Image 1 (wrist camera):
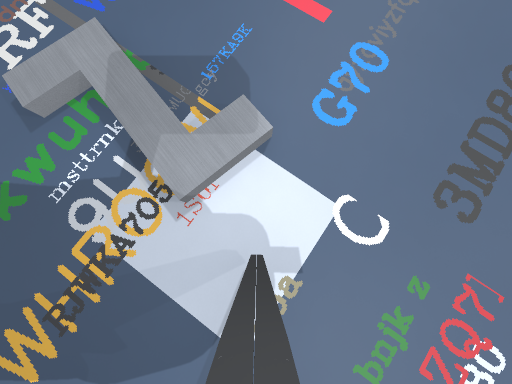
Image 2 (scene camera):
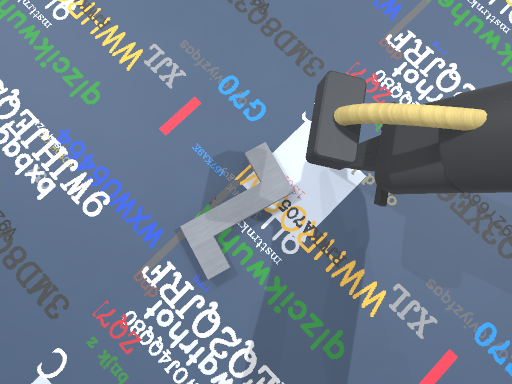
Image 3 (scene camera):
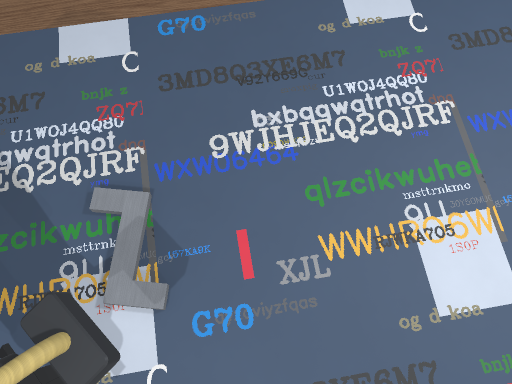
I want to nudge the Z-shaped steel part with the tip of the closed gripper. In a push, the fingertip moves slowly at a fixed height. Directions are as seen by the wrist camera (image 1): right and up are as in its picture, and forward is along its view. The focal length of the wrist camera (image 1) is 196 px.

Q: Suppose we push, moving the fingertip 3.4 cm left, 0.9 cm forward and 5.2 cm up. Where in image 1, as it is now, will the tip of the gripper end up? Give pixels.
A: (191, 153)

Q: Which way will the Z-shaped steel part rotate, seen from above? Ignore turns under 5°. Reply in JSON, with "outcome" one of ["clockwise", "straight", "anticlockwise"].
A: {"outcome": "straight"}
